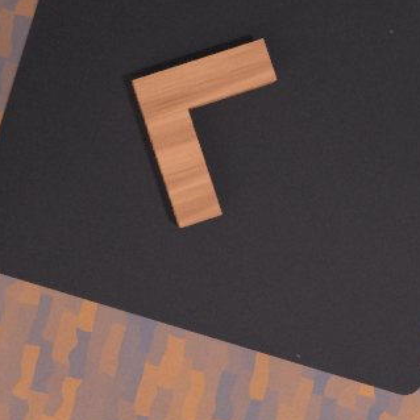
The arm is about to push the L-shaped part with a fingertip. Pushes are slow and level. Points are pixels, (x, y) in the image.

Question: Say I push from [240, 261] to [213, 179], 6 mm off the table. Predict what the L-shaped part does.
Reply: It slides along with almost no turn.
